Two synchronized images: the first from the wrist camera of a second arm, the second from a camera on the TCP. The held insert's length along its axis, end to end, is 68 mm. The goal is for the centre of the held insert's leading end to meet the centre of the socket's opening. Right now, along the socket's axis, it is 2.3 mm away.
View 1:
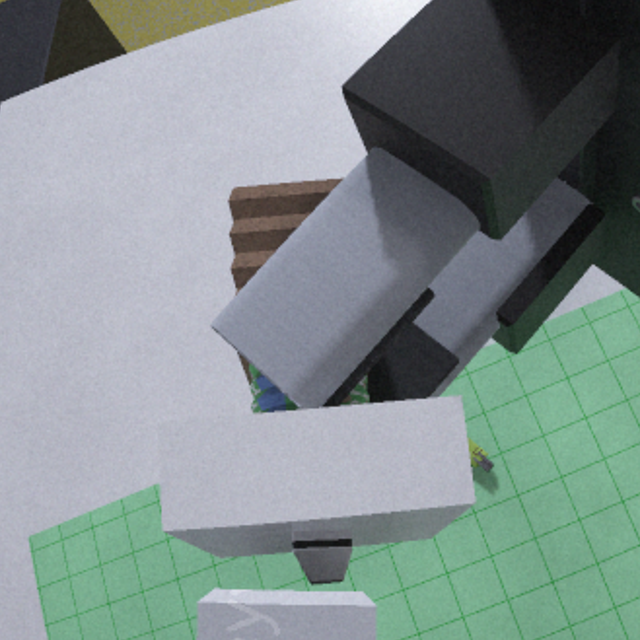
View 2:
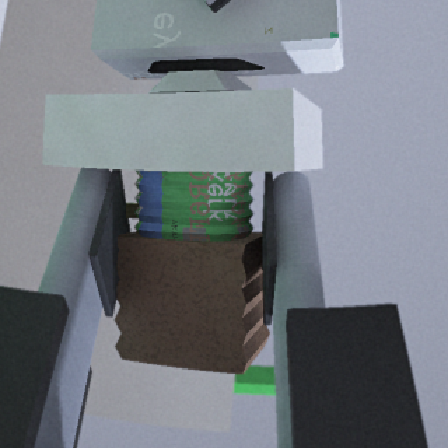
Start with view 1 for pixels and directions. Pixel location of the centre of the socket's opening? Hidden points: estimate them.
[316, 595]

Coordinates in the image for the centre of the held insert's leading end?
[327, 582]

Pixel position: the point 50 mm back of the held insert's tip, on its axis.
[302, 306]

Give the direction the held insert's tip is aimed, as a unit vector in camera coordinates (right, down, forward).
[0.10, 0.95, -0.29]

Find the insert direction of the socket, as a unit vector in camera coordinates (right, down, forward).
[0.00, 0.96, -0.29]

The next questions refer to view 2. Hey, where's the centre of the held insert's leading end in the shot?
[194, 73]

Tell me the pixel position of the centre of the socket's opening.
[200, 66]

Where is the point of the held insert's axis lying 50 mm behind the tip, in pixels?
[194, 282]

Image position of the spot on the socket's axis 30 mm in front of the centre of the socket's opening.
[195, 190]

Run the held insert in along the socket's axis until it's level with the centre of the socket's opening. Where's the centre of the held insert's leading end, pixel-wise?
[195, 64]

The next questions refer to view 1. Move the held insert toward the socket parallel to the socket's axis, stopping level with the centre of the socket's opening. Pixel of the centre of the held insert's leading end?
[327, 595]

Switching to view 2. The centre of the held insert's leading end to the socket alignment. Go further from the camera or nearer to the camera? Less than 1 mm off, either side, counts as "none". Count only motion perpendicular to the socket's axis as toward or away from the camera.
Further

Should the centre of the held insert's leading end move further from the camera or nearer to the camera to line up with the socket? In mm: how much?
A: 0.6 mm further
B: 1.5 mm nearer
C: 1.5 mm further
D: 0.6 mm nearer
C

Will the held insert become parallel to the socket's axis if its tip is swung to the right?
Yes

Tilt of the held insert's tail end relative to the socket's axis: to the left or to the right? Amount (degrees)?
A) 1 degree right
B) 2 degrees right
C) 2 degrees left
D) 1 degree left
B

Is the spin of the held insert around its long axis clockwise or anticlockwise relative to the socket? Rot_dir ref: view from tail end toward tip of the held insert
Anticlockwise

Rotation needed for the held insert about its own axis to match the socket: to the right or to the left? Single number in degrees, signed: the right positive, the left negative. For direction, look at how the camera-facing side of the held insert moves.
2

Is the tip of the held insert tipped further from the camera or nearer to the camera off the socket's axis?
Nearer

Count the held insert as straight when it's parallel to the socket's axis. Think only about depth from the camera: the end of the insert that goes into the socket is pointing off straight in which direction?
Toward the camera
